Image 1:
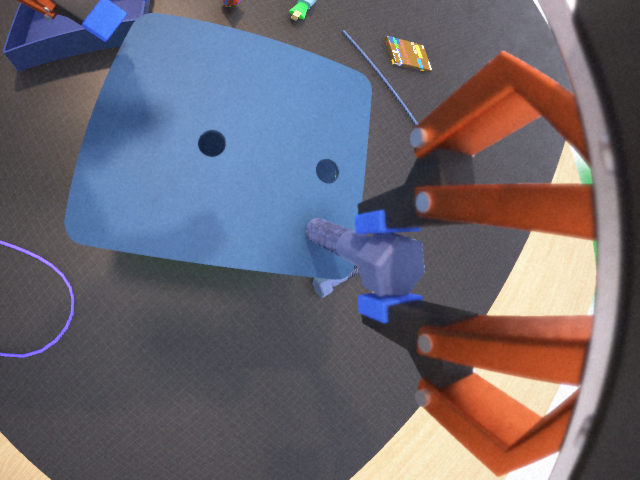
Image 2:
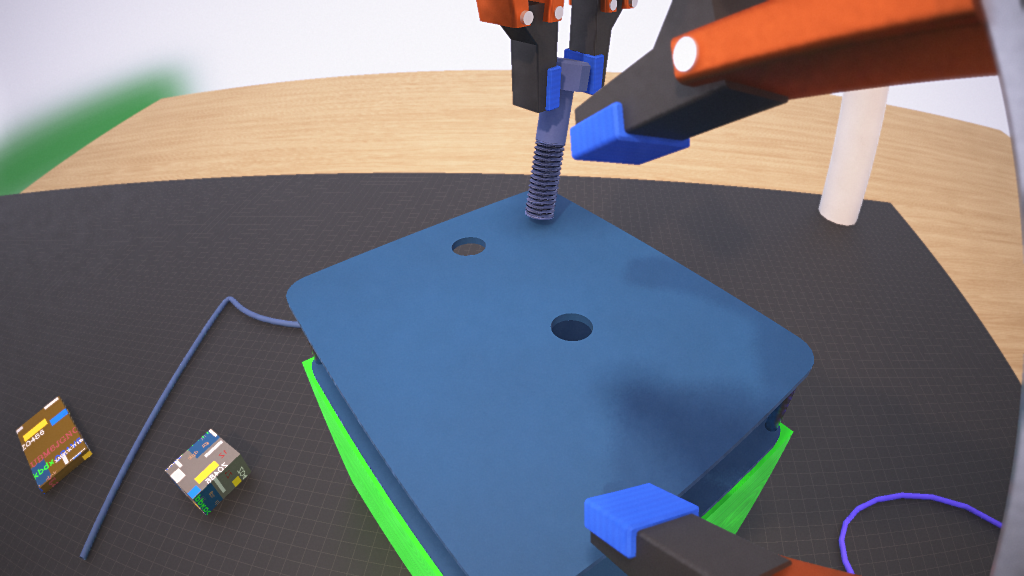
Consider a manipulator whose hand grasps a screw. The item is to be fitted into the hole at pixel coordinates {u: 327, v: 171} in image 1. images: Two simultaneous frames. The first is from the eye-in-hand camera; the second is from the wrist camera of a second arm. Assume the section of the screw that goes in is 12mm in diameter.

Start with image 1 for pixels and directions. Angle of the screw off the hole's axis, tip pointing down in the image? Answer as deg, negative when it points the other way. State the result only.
-13.0
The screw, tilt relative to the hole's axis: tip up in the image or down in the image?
Up
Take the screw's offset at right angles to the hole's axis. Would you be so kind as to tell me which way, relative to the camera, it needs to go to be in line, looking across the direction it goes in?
Away from the camera
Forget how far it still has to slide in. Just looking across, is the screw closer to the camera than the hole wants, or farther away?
closer
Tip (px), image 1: [316, 230]
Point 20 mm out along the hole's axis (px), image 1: [347, 161]
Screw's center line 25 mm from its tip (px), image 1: [342, 241]
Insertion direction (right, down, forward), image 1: [-0.43, 0.02, 0.90]
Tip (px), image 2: [539, 215]
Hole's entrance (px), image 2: [468, 246]
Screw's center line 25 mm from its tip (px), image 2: [548, 154]
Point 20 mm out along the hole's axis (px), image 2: [464, 199]
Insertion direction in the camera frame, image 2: [0.03, 0.80, 0.60]
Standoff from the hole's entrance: 3.7 mm
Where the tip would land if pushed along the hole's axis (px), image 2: [539, 223]
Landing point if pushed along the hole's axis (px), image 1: [313, 230]
